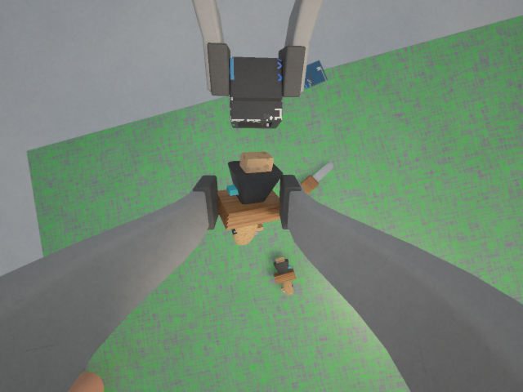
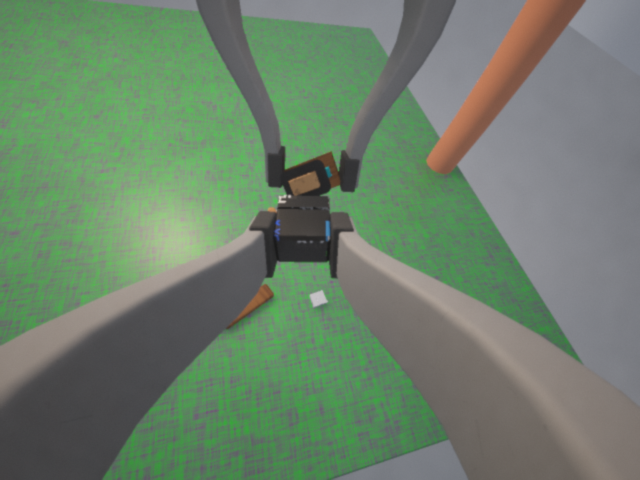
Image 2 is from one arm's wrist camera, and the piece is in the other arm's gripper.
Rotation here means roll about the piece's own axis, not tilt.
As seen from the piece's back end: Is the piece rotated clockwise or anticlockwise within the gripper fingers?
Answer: clockwise

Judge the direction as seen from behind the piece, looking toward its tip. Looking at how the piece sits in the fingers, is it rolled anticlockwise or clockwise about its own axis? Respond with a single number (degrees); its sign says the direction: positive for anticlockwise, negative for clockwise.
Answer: -25

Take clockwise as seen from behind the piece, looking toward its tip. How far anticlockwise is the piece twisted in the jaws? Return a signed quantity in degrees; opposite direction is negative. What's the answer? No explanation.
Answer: -25

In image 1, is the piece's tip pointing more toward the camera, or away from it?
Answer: toward
